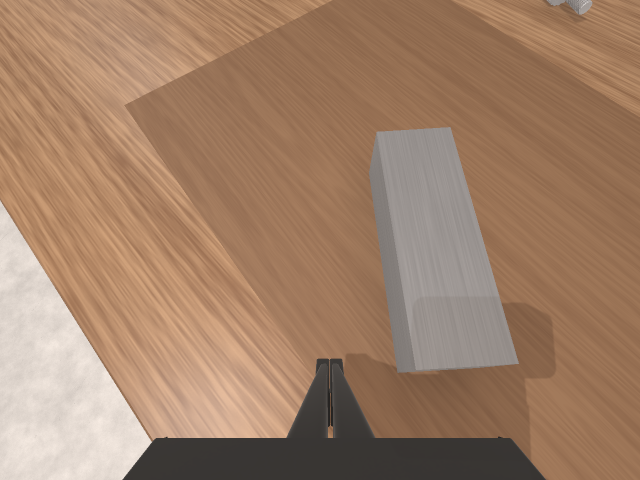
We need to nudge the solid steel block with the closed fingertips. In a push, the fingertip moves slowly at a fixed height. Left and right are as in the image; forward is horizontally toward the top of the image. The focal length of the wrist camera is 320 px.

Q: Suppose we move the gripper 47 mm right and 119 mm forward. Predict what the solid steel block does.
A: It slides, and turns clockwise by about 10° (seen from above).

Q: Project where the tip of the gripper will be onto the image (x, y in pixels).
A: [402, 168]

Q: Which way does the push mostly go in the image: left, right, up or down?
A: up

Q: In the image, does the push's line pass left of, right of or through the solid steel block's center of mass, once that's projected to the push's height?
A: Left of it

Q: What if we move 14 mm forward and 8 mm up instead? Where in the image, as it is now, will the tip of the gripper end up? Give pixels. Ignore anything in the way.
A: [329, 339]
